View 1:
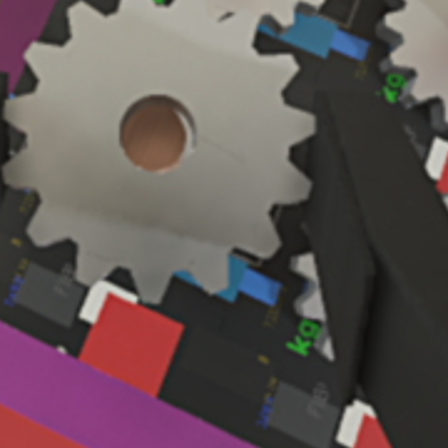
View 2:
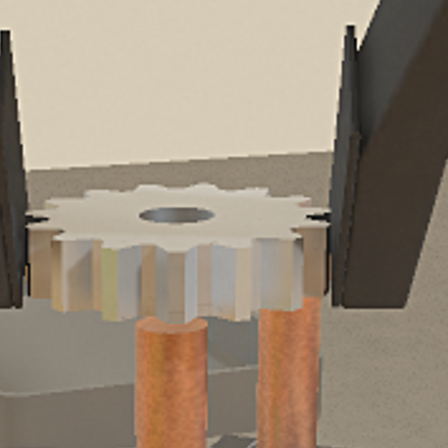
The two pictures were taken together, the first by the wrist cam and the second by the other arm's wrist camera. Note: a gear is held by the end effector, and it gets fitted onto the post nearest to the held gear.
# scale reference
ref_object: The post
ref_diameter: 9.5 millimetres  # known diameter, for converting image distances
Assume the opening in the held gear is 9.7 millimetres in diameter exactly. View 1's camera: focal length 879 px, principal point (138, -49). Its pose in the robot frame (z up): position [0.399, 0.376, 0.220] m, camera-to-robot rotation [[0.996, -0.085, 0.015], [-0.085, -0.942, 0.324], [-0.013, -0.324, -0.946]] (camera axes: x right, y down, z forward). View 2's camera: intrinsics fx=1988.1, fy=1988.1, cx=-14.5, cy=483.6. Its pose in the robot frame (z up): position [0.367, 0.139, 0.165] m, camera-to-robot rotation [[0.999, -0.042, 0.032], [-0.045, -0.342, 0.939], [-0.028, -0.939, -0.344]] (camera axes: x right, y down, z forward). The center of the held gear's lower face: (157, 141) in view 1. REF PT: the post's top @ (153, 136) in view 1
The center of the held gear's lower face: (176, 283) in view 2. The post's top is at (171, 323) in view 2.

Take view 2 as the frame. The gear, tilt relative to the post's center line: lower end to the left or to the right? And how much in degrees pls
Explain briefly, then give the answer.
Lower end at (176, 283)
10 mm back along its center line: (176, 207)
If it were straight, that would be at (176, 207)
The difference has a component of 0.0 px to the left
At about 7.82 px/mm, that's 0.0 / 7.82 = 0.0 mm
Its back end leans asin(0.0 / 10) = 0° that way
So: 0°

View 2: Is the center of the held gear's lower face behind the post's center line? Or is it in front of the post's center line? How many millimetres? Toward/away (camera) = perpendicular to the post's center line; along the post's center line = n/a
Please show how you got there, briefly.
Lower end at (176, 283), post at (171, 323)
Gap along the axis ≈ 5.8 mm
Pushed straight on, it lands at (176, 326)
Its miss has a component of 2.9 px toward the viewer
Scale that way ≈ 2.05 px/mm
Offset = 2.9 / 2.05 = 1.4 mm
So: in front, 1.4 mm

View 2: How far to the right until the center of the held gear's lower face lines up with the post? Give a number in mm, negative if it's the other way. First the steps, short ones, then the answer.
Lower end at (176, 283), post at (171, 323)
Gap along the axis ≈ 5.8 mm
Pushed straight on, it lands at (176, 326)
Its miss has a component of 4.4 px to the right
Scale that way ≈ 7.64 px/mm
Offset = 4.4 / 7.64 = 0.6 mm
So: -0.6
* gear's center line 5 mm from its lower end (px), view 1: (157, 136)
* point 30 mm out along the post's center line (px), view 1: (153, 102)
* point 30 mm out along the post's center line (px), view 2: (172, 94)
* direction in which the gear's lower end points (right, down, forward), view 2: [0.03, 0.94, 0.34]
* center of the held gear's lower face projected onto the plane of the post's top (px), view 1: (156, 146)
